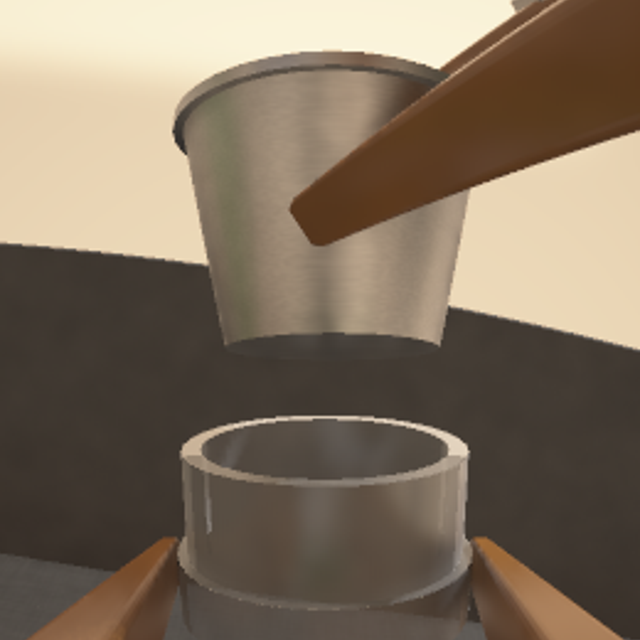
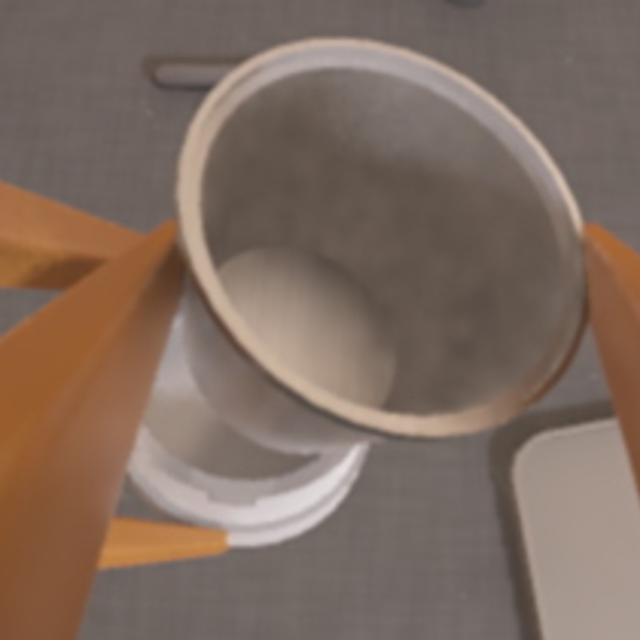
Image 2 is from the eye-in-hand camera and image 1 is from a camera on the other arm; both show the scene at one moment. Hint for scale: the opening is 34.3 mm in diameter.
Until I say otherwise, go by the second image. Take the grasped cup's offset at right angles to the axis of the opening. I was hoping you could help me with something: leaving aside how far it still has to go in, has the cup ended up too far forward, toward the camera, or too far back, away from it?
forward

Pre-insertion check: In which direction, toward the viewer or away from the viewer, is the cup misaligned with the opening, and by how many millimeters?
Toward the viewer, 1 mm

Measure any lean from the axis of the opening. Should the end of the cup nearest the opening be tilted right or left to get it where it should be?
right

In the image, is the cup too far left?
No

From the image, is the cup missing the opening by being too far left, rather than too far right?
No
